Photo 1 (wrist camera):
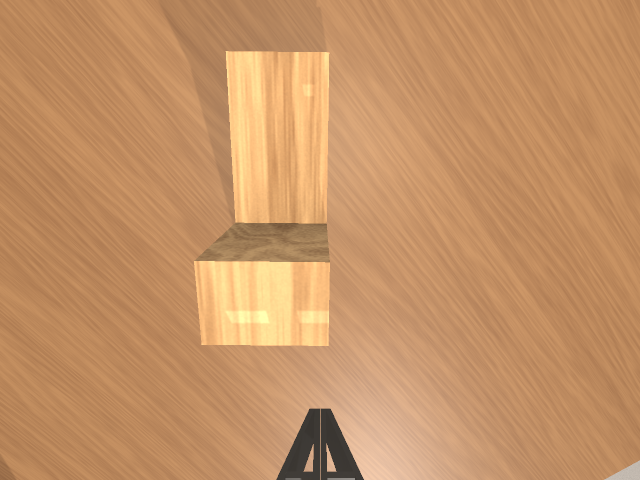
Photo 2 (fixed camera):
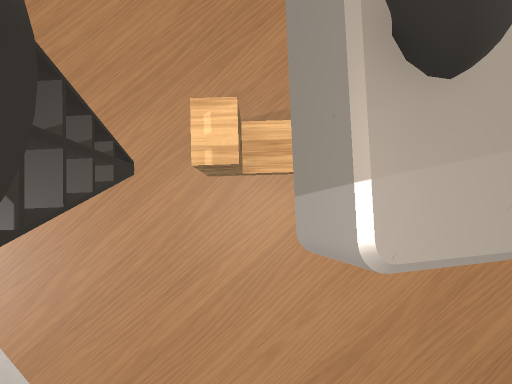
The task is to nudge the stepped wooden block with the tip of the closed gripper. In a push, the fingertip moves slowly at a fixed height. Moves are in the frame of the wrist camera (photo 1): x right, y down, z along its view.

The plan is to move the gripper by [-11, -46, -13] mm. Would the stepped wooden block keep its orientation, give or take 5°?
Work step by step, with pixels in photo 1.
The push goes from [320, 423] to [284, 297].
In photo 1, it goes mostly up.
The center of mass is at [278, 222]. Projected to the push's height, it's at [271, 235].
The push's line passes through the center of mass.
Pushing up, through the center of mass, slides it with almost no turn.
Answer: Yes

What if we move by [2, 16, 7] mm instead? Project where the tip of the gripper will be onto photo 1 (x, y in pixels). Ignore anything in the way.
[326, 458]

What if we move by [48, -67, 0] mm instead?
[457, 230]
